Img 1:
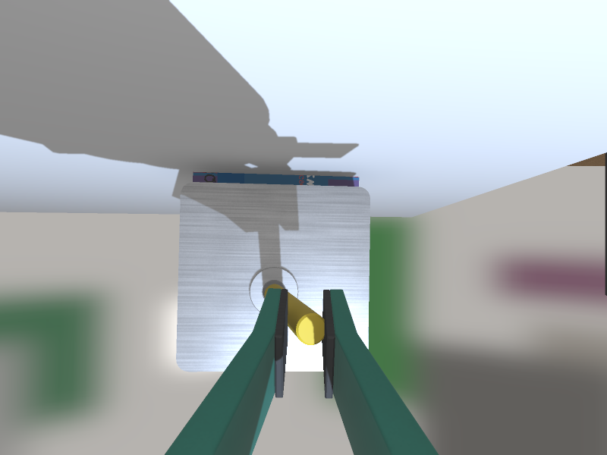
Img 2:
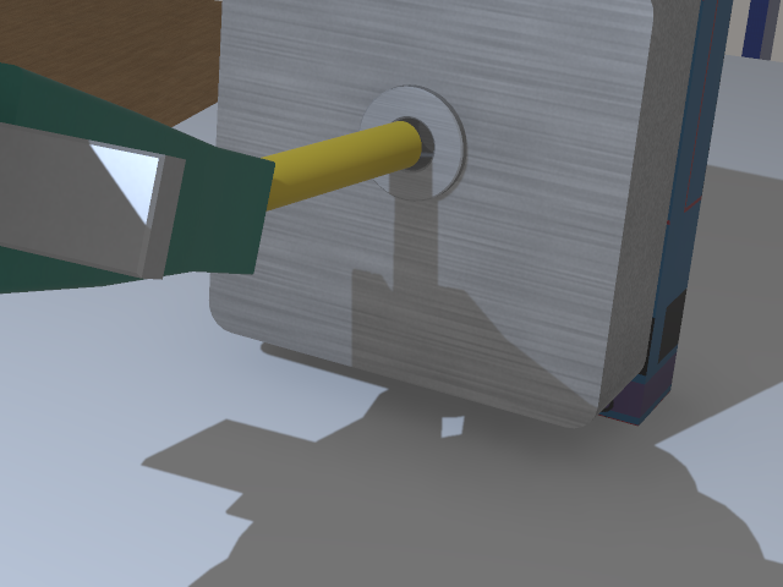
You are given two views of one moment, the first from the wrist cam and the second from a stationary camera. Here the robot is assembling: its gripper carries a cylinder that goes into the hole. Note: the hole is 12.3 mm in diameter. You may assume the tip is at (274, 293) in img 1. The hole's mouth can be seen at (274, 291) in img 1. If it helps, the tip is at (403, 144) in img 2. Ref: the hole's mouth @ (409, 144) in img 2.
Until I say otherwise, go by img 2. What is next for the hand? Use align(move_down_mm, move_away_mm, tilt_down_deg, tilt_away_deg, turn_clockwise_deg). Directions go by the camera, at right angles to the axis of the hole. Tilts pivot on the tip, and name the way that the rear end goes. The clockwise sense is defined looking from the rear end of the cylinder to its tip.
align(0.7, 0.4, 5, -7, 0)
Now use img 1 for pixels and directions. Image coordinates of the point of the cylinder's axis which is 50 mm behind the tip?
(292, 311)
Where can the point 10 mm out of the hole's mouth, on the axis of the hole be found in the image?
(274, 294)
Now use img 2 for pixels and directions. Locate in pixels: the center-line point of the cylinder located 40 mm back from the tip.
(292, 176)
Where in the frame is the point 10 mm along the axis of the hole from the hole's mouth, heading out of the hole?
(389, 153)
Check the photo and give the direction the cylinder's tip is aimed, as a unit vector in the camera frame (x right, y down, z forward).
[0.59, -0.24, 0.77]
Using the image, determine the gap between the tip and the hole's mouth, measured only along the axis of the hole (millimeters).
2.8 mm
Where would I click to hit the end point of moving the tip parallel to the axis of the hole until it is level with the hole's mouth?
(409, 141)
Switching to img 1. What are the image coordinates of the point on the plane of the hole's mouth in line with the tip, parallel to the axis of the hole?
(274, 293)
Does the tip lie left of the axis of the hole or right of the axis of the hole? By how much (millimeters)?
0.0 mm
